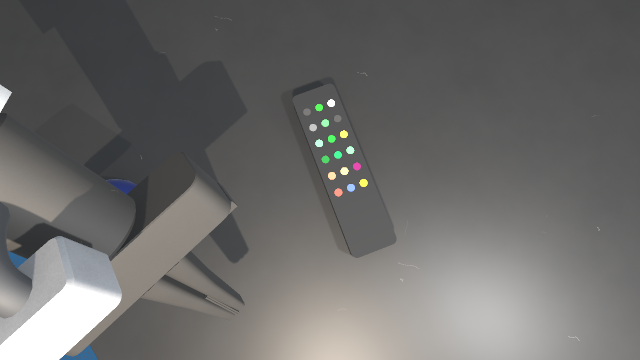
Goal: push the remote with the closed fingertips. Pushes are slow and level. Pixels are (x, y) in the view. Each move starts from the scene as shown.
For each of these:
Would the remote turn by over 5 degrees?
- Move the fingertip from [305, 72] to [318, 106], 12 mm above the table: No.
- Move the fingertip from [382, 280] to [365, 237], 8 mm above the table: No.
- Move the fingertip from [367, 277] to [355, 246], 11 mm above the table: No.
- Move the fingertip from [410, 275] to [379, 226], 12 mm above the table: No.
